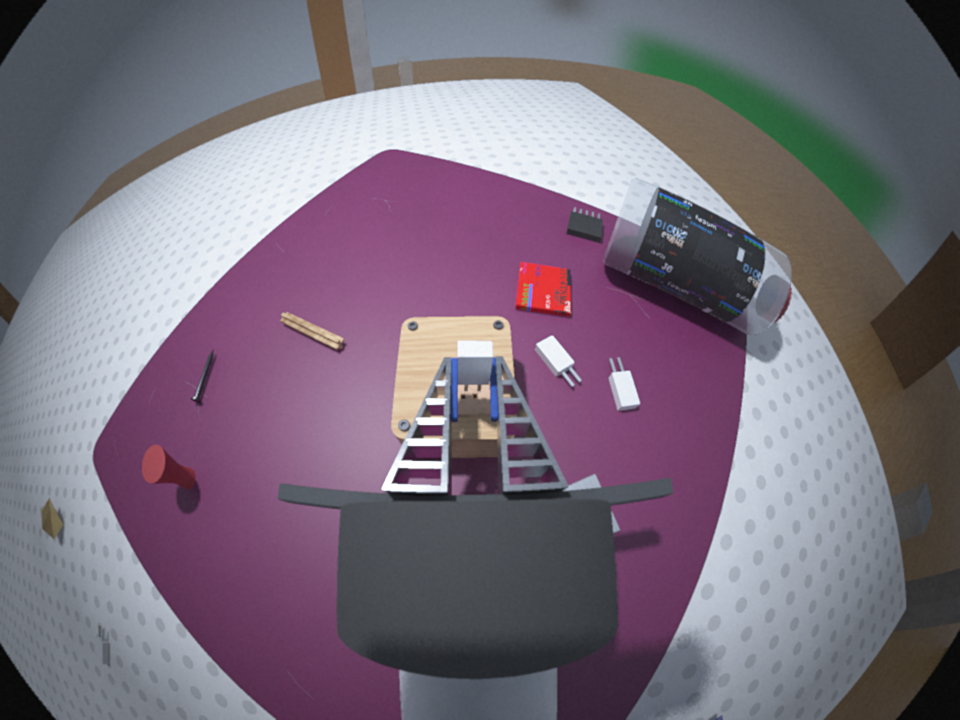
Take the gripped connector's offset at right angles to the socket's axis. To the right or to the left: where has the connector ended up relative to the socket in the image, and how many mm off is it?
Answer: To the right, 1.4 mm
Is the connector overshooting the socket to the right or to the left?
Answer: right
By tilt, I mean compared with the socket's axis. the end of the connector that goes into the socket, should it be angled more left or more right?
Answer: right
